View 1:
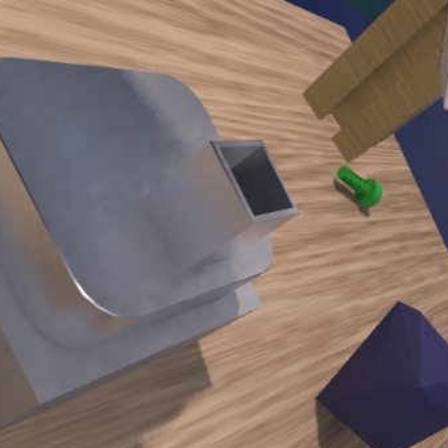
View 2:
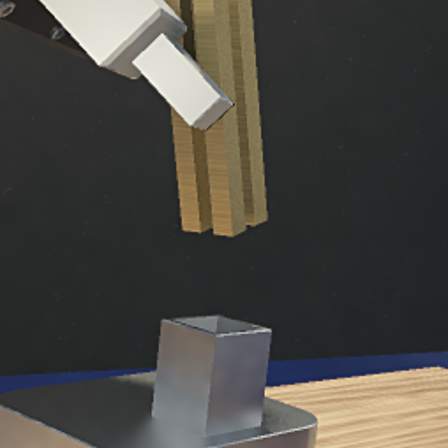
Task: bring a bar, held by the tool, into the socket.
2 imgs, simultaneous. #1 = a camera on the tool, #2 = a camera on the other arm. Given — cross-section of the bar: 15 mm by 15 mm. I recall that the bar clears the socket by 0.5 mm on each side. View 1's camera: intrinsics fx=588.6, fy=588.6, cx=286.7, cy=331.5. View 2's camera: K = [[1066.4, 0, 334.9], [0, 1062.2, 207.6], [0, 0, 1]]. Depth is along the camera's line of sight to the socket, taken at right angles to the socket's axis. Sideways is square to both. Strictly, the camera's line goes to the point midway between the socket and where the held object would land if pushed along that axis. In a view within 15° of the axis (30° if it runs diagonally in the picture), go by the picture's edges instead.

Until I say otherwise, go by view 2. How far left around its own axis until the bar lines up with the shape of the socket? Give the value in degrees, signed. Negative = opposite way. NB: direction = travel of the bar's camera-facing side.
10
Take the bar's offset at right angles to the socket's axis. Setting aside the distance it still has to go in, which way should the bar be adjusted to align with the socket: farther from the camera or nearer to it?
Farther
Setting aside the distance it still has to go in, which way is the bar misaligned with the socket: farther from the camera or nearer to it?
Nearer
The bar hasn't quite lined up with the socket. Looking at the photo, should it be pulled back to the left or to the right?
It should be pulled back to the right.
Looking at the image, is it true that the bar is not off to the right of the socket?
Yes
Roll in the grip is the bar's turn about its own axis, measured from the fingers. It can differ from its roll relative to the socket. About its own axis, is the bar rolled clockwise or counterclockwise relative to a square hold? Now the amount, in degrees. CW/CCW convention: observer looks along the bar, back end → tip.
25° clockwise
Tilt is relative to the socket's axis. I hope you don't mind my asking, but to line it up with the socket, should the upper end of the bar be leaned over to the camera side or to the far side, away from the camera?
Far side
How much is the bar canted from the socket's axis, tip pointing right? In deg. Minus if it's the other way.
11
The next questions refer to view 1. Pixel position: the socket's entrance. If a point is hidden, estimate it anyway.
(258, 178)
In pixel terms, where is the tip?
(346, 117)
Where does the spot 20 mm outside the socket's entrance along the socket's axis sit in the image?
(327, 128)
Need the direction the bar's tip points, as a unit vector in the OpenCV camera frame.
[-0.57, 0.27, 0.78]
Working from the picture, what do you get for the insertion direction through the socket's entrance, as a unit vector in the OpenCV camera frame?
[-0.72, 0.35, 0.59]
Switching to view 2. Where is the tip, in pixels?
(225, 225)
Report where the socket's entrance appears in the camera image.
(217, 324)
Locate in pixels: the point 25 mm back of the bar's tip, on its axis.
(217, 125)
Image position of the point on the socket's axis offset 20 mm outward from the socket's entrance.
(225, 245)
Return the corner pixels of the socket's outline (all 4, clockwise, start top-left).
(171, 319), (218, 315), (262, 328), (216, 333)
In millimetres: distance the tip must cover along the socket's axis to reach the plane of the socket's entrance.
25.3 mm
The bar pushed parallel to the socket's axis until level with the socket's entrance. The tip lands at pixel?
(214, 325)
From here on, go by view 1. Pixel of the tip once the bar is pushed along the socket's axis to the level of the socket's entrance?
(255, 183)
